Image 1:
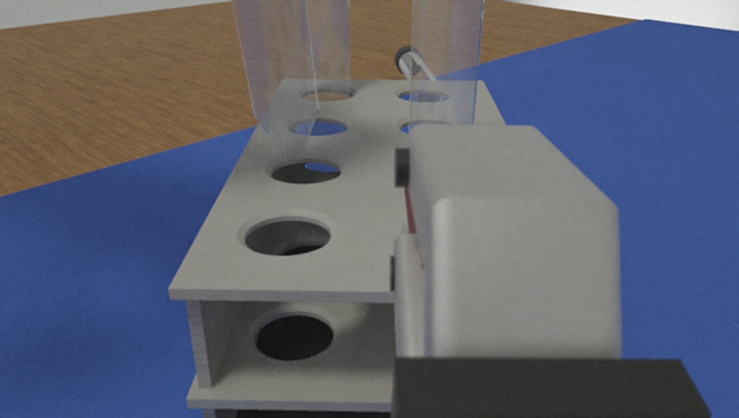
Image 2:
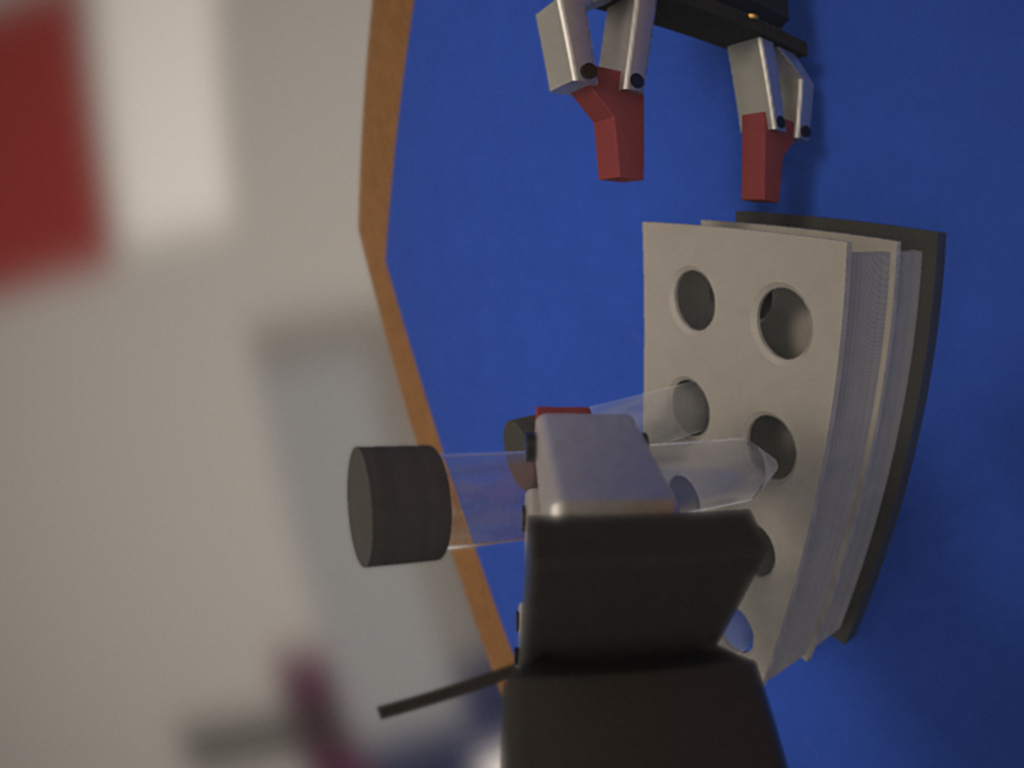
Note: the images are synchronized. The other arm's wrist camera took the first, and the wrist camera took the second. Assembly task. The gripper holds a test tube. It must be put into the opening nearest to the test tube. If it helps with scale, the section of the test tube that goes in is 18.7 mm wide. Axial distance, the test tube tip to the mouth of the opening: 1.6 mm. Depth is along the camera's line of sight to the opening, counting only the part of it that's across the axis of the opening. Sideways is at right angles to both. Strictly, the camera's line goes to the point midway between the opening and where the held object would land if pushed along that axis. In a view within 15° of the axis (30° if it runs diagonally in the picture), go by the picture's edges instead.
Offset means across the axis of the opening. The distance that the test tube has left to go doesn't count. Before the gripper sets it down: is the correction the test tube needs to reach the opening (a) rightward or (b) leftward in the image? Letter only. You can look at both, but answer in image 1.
a
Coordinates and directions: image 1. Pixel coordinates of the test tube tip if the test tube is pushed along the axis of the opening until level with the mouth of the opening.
(294, 162)
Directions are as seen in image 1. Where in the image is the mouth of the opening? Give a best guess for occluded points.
(305, 167)
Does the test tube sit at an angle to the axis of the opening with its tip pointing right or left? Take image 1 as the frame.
right
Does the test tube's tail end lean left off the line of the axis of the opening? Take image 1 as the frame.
yes
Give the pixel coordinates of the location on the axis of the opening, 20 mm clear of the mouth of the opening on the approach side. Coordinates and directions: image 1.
(303, 102)
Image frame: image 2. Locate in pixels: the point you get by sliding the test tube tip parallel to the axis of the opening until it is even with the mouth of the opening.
(775, 464)
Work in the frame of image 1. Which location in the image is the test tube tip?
(294, 157)
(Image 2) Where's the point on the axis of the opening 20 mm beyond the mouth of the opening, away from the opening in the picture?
(723, 466)
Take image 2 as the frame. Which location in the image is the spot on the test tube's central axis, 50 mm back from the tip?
(658, 481)
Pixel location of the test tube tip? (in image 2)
(771, 465)
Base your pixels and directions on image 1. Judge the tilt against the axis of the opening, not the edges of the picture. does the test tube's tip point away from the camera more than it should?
yes
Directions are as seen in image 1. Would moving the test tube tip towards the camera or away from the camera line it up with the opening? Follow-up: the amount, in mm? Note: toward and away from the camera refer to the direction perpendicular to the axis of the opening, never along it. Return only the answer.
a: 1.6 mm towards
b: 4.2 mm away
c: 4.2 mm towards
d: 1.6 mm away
c
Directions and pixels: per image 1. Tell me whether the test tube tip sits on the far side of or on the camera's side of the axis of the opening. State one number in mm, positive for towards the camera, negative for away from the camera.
-4.2
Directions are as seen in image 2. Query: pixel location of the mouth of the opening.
(767, 449)
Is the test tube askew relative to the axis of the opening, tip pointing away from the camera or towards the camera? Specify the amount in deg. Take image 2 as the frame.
away, 11.0°
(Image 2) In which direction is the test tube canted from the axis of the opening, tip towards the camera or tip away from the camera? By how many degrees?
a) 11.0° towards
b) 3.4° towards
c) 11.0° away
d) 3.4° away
c
